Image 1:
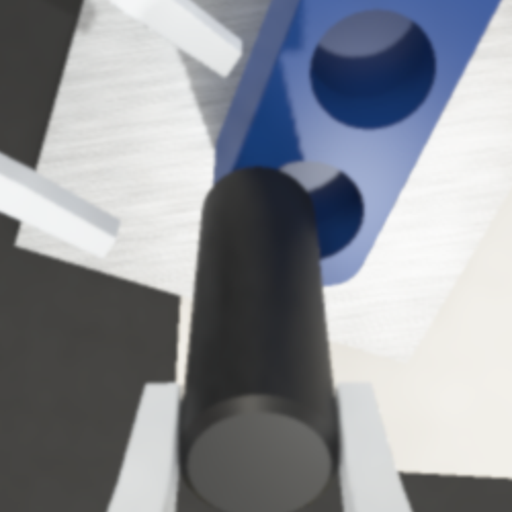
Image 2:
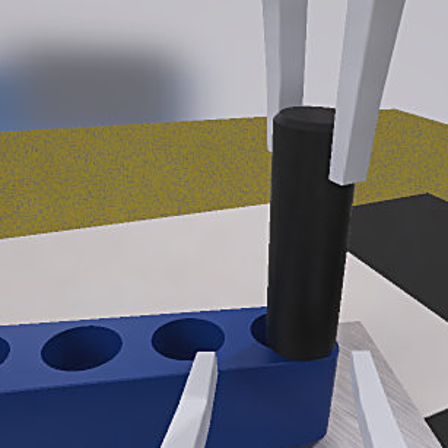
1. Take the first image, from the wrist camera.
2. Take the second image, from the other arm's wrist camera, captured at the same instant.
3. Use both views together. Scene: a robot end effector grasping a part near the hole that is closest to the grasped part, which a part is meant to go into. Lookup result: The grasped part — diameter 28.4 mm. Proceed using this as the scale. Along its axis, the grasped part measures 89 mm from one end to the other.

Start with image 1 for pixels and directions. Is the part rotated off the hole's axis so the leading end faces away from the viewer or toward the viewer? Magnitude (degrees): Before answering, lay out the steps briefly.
Leading end at [258, 213]
50 mm back along its center line: [258, 331]
If it were straight, that would be at [258, 336]
The difference has a component of 4.6 px toward the viewer
At about 3.87 px/mm, that's 4.6 / 3.87 = 1.2 mm
Its tail end leans asin(1.2 / 50) = 1° that way, so its leading end points away from the viewer
So: 1 degree away

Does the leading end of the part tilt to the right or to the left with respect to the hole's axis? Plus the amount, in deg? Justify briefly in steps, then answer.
Leading end at [258, 213]
50 mm back along its center line: [258, 331]
If it were straight, that would be at [258, 336]
The difference has a component of 0.2 px to the right
At about 4.86 px/mm, that's 0.2 / 4.86 = 0.0 mm
Its tail end leans asin(0.0 / 50) = 0° that way
So: 0 degrees
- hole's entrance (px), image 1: [306, 213]
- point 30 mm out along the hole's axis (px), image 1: [312, 280]
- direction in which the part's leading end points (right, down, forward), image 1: [-0.02, -0.53, 0.85]
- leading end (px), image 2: [300, 342]
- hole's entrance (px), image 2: [284, 329]
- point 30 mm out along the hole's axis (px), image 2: [289, 267]
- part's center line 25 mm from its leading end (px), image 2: [304, 289]
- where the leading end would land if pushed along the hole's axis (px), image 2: [300, 345]
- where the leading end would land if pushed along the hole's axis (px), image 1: [257, 210]

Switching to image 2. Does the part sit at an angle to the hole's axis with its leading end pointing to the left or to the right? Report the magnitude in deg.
1 degree right

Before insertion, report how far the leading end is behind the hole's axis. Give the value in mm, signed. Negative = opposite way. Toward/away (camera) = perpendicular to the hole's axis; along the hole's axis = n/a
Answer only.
-10.1

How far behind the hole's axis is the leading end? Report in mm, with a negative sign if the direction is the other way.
-10.1
